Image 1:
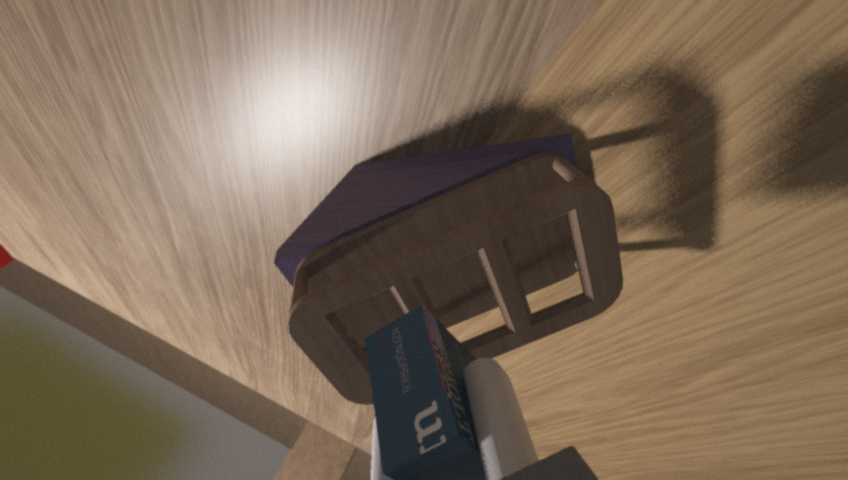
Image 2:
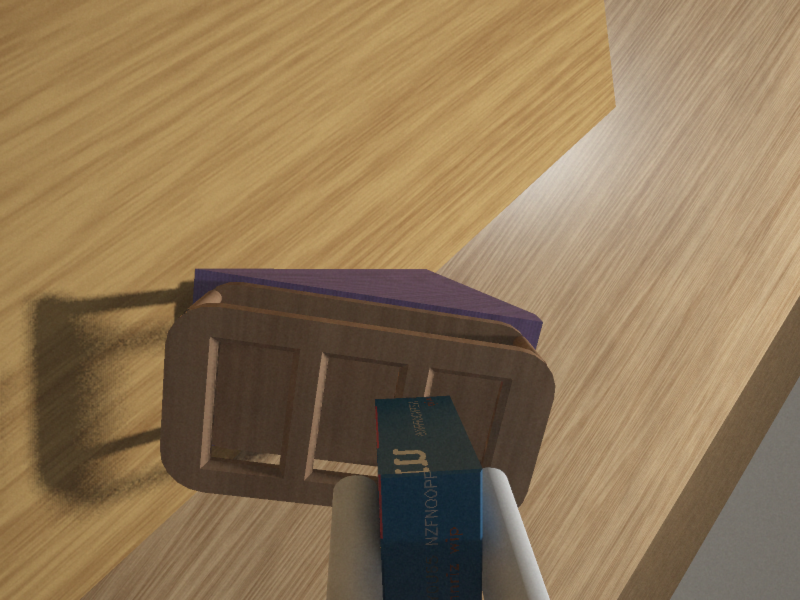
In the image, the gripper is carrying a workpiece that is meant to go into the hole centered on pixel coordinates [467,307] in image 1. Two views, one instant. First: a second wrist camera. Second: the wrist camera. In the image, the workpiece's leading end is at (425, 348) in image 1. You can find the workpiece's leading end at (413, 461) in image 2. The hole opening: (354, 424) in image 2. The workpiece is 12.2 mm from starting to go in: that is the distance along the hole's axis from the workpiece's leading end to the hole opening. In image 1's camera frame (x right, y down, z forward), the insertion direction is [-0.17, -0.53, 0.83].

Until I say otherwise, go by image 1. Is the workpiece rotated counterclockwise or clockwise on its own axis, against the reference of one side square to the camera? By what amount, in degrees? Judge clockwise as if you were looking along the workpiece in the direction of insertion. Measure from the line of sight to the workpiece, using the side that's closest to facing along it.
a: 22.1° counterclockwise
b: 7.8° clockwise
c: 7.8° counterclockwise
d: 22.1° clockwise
a
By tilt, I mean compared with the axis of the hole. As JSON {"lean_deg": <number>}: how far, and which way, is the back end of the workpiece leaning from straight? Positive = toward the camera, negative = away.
{"lean_deg": -6.0}
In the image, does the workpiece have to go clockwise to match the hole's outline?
Yes.
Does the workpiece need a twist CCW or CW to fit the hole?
It needs an 11.0° twist CW.
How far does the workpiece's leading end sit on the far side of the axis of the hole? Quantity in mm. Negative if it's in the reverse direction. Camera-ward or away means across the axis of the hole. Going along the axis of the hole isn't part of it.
0.1
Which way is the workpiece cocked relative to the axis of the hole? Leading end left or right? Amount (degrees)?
left, 1.0°
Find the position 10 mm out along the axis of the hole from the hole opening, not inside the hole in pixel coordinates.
(475, 327)
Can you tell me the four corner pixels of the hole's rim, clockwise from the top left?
(419, 280), (479, 254), (509, 331), (457, 352)
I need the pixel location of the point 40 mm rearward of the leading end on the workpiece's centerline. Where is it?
(459, 478)
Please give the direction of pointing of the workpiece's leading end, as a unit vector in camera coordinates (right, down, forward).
[-0.21, -0.61, 0.77]
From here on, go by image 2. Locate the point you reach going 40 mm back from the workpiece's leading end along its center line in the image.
(432, 561)
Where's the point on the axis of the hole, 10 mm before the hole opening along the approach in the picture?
(353, 443)
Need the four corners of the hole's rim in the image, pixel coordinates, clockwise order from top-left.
(328, 359), (400, 369), (379, 484), (311, 476)
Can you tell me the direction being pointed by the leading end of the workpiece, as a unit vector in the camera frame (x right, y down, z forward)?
[-0.07, -0.17, 0.98]
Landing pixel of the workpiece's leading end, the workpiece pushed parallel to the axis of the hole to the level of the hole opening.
(410, 438)
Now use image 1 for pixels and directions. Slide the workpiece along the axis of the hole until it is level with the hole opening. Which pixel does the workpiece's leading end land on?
(419, 322)
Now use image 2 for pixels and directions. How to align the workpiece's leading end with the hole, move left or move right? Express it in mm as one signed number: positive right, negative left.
-16.5
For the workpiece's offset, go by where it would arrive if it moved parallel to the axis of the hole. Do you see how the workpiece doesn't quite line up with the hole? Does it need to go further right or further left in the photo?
It needs to go further left.
